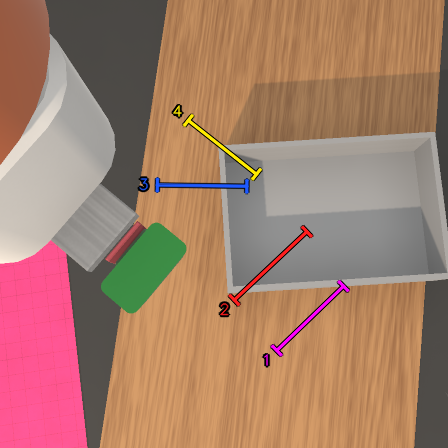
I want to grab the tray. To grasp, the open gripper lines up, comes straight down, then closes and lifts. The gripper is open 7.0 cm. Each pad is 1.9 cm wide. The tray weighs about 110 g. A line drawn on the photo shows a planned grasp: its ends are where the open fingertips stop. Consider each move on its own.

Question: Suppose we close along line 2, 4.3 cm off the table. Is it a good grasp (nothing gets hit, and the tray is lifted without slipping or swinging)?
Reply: No.

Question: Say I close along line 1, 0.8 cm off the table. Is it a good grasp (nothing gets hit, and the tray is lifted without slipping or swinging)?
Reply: No.
